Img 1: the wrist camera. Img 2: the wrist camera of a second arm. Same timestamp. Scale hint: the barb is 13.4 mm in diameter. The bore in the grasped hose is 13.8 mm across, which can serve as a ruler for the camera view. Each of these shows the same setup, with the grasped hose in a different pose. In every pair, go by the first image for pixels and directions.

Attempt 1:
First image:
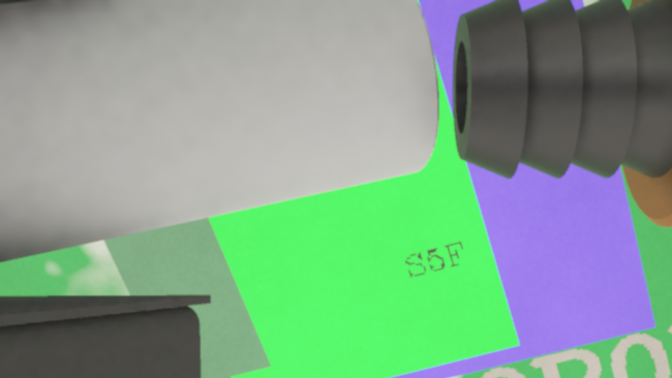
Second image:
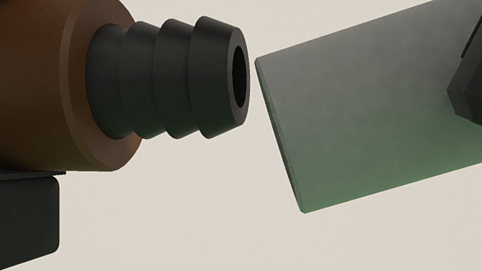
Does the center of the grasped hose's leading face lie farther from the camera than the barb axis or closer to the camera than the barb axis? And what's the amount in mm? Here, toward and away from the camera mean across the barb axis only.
farther, 7 mm
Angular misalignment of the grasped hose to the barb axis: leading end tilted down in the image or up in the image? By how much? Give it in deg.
up, 9°
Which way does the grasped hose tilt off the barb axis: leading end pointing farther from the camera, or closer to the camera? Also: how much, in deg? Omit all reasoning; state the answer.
farther, 18°

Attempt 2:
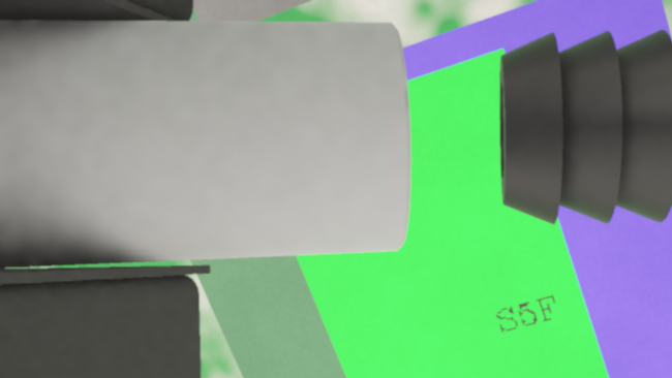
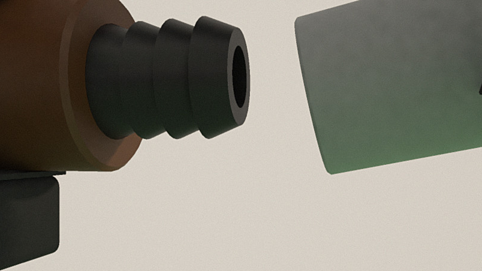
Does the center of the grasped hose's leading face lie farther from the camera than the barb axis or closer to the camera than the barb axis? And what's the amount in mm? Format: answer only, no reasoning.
farther, 2 mm
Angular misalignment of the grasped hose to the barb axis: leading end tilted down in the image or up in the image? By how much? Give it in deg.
0°
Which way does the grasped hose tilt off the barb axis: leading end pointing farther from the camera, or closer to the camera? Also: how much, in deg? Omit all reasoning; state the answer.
farther, 12°

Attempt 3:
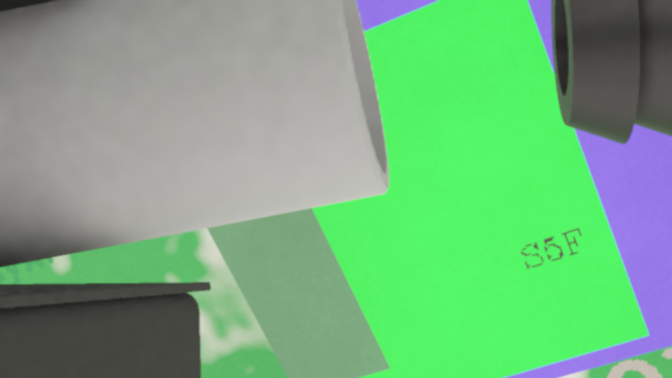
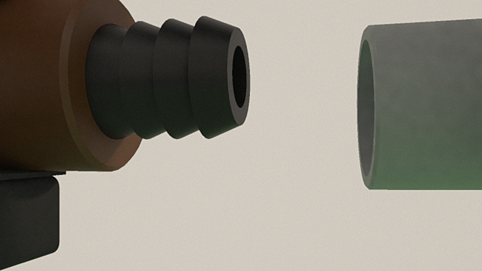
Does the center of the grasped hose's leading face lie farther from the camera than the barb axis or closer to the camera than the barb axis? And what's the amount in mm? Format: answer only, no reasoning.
farther, 4 mm
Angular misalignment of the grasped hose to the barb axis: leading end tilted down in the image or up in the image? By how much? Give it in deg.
up, 6°

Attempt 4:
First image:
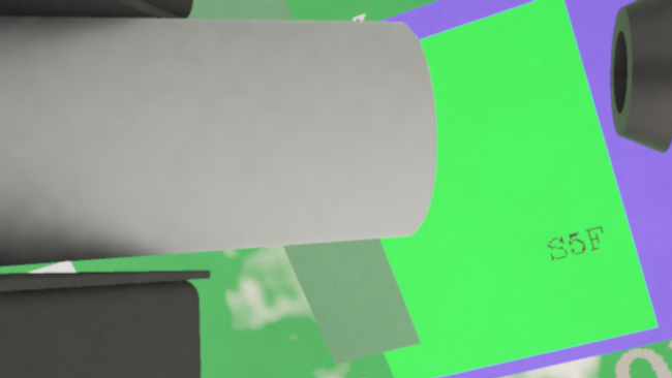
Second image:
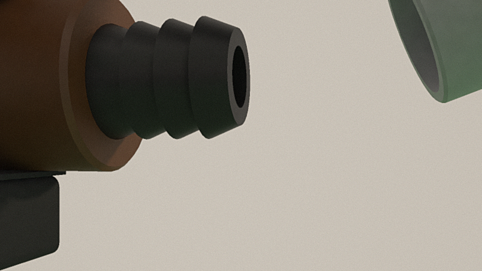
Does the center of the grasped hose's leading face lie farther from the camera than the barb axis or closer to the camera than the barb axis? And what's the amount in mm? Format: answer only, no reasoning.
closer, 5 mm
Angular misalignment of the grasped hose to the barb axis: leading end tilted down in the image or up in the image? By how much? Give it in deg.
0°
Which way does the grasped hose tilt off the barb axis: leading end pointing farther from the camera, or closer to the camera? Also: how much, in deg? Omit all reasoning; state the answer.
farther, 21°

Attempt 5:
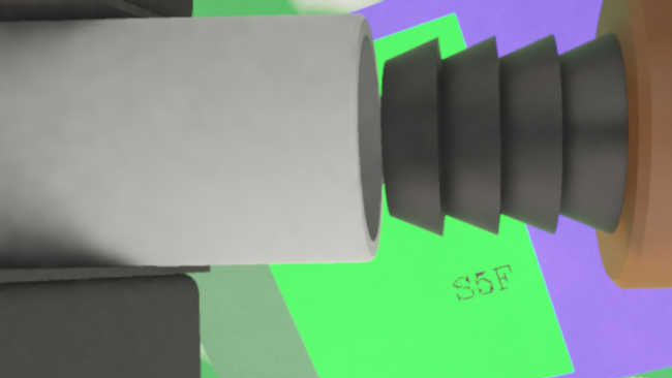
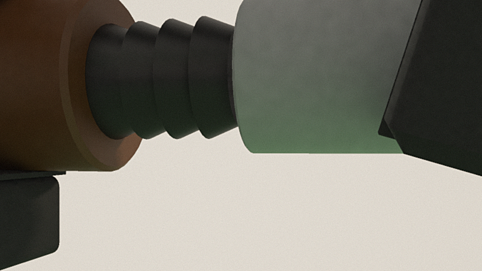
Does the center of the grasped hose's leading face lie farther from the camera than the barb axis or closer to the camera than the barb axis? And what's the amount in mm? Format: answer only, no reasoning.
0 mm
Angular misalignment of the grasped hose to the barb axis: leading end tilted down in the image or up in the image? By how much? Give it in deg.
0°
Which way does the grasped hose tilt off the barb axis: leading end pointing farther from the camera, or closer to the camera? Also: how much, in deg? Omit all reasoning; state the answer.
0°
